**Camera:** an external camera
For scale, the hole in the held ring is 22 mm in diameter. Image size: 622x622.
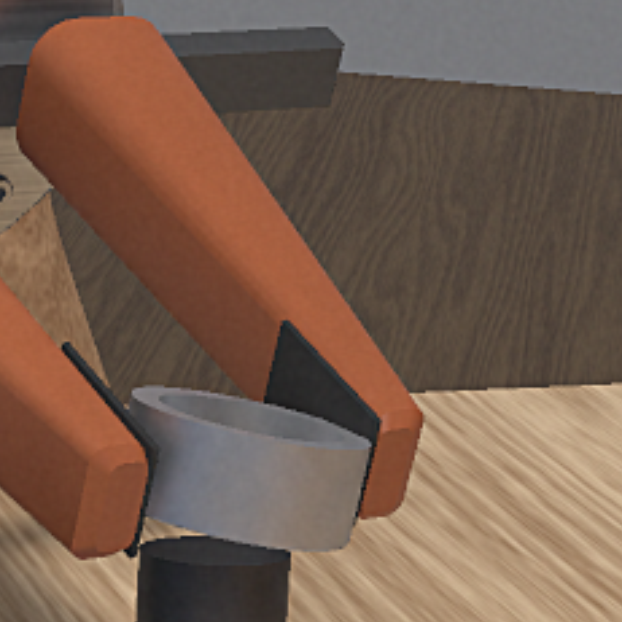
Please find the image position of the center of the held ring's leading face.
(229, 518)

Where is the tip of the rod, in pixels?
(215, 550)

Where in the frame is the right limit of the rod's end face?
(290, 554)

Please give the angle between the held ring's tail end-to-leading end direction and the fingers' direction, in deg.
72

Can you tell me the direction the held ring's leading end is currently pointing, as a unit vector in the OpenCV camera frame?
[-0.24, 0.96, 0.14]

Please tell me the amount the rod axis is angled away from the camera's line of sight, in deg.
79

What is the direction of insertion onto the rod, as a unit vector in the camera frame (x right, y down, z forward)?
[-0.08, 0.98, 0.17]

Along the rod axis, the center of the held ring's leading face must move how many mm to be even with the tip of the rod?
4.3 mm

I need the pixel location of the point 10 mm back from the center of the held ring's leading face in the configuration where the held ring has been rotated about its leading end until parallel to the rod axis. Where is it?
(234, 435)

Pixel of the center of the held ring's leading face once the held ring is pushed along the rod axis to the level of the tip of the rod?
(227, 554)

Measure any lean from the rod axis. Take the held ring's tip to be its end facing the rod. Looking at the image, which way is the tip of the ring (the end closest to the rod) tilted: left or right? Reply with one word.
left

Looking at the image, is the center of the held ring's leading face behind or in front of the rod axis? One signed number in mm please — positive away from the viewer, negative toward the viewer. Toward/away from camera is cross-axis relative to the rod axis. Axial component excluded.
-2.1

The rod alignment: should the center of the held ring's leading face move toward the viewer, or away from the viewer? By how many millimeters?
2.1 mm away

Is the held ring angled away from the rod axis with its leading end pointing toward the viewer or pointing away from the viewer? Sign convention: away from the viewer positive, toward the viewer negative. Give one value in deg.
0

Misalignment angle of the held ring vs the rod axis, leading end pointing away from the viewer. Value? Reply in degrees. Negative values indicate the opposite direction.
0

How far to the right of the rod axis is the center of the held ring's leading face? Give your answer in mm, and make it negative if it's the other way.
1.4

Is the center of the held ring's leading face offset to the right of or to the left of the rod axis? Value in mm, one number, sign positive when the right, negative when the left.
1.4
